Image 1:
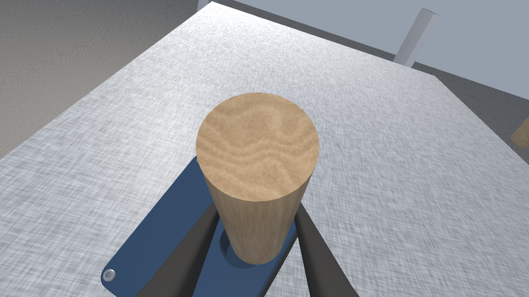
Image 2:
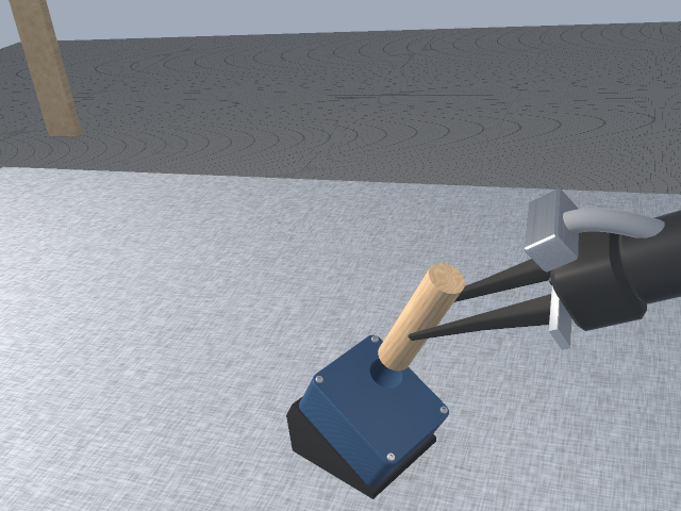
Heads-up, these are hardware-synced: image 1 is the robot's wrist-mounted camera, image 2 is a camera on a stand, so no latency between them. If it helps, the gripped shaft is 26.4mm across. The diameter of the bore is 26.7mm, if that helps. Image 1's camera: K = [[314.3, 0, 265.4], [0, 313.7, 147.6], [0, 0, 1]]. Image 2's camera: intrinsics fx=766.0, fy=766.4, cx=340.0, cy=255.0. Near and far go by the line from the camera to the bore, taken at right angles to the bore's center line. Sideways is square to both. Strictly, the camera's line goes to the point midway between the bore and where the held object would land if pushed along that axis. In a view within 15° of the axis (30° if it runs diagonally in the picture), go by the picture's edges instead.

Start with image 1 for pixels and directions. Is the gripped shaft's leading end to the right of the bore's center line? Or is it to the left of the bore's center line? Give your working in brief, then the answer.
Tip at (257, 236), bore at (244, 242)
Gap along the axis ≈ 14.8 mm
Pushed straight in, it lands at (257, 242)
Its miss has a component of 12.9 px right
Scale that way ≈ 1.86 px/mm
Offset = 12.9 / 1.86 = 6.9 mm
Answer: Right
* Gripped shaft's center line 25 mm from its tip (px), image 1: (257, 224)
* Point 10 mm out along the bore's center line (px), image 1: (243, 238)
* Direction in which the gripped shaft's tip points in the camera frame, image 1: [-0.03, 0.45, 0.89]
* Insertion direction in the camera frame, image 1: [-0.02, 0.46, 0.89]
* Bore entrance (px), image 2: (386, 373)
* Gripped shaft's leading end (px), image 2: (394, 356)
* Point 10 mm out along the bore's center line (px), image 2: (390, 366)
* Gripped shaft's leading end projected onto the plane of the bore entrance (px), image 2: (387, 365)
